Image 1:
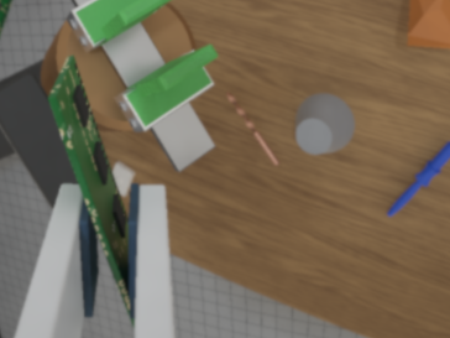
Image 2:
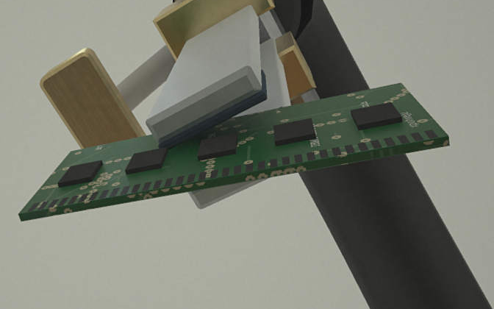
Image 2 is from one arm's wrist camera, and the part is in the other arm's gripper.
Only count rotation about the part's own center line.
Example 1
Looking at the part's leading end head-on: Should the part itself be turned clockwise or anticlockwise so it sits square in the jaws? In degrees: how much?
Anticlockwise, 16.1°
